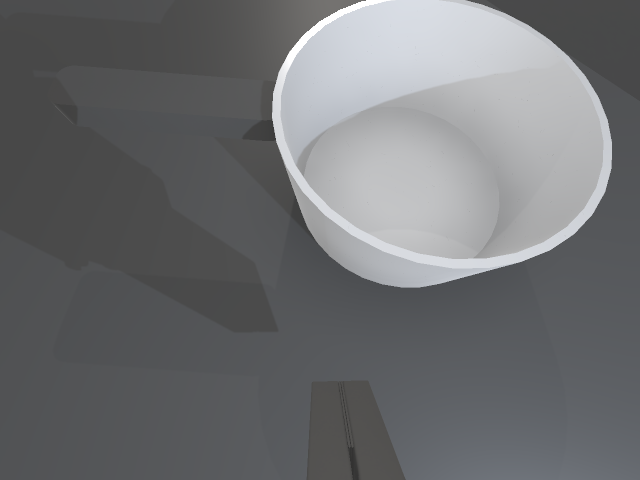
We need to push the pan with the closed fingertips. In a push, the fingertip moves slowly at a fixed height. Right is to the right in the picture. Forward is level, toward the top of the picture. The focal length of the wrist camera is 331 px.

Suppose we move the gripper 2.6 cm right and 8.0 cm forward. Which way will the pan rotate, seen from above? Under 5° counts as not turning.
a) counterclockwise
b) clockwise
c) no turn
c
